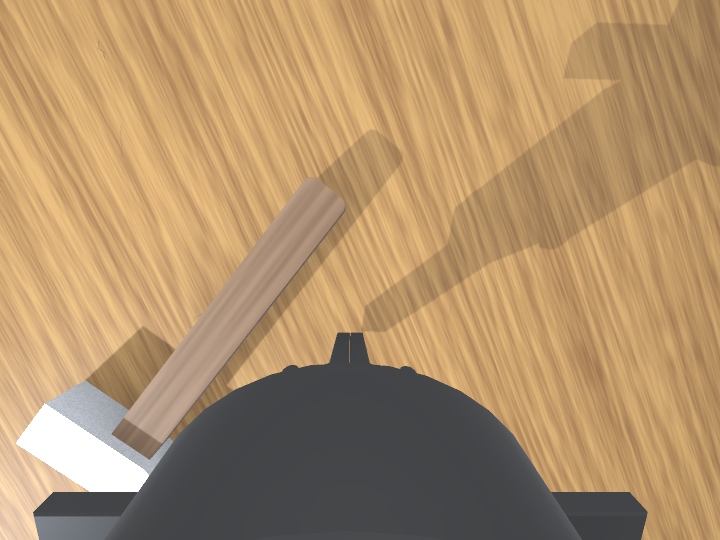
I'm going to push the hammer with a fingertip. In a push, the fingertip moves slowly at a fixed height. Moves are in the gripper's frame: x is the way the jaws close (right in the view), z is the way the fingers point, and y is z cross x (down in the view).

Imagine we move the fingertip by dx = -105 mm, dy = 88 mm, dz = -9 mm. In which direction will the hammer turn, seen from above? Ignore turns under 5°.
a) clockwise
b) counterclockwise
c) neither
a
